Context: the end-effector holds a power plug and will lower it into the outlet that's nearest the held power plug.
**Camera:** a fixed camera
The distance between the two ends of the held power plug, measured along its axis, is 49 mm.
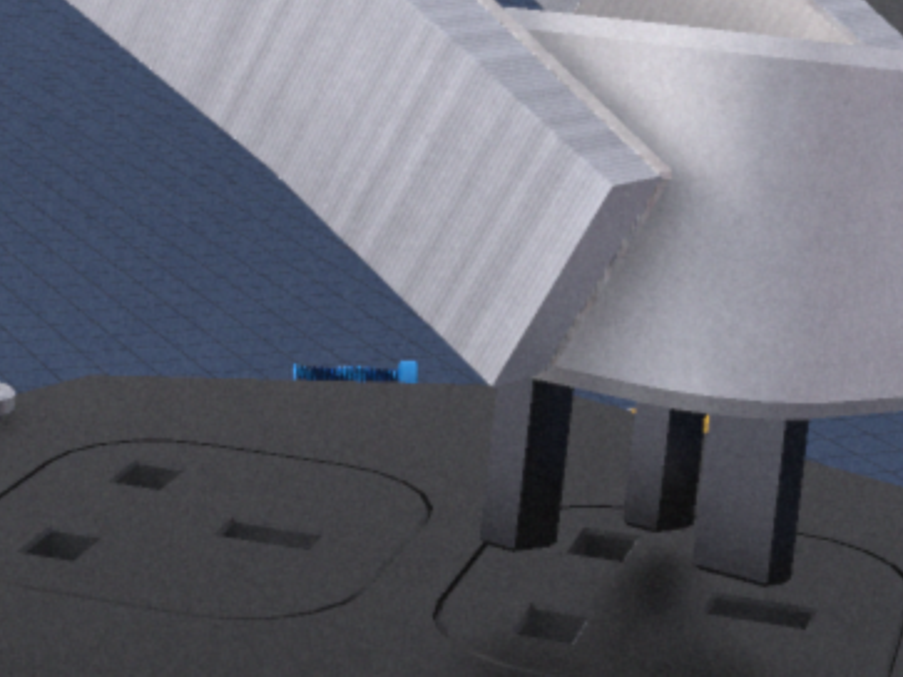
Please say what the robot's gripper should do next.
Swing the power plug's back end 9° nearer to the camera, pivoting on its leading end. Turn it 25° anticlockwise, as seen from its back end. Move the power plug 0.9 mm to the right and 1.1 mm further from the camera. Then slide it straight in.
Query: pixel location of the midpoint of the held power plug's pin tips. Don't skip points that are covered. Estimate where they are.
(672, 558)
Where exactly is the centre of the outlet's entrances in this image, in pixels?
(679, 598)
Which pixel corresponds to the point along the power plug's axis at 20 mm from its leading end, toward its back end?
(697, 342)
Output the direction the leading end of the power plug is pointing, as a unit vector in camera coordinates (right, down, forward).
[-0.11, 0.99, 0.03]
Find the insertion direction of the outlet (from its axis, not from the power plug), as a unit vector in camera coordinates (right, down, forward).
[-0.06, 0.98, 0.18]
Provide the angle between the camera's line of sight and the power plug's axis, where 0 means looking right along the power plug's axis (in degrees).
79°
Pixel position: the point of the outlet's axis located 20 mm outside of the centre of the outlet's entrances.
(696, 389)
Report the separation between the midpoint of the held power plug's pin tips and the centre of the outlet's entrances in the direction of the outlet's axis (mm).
4.1 mm
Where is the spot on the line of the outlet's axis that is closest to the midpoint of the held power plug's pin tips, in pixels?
(683, 555)
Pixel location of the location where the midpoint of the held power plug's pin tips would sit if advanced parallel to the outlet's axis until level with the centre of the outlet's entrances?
(669, 601)
